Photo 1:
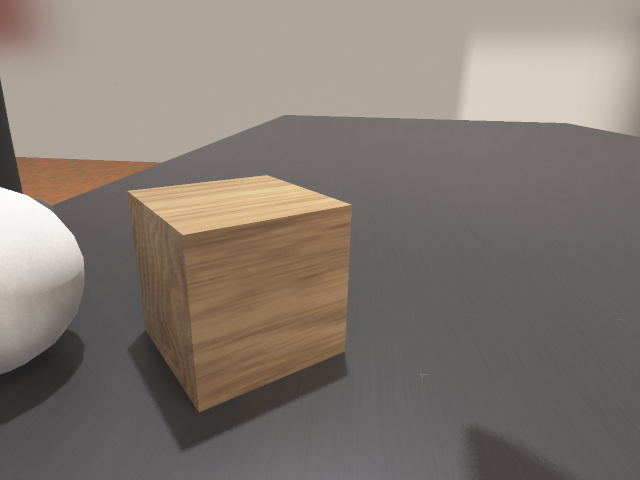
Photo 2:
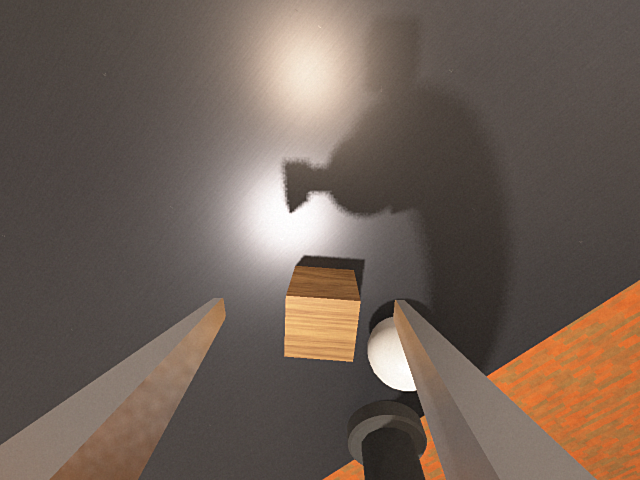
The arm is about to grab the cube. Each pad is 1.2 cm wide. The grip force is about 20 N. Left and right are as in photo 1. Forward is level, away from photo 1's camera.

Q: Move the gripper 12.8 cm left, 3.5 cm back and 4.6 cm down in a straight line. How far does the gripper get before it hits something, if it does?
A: All the way
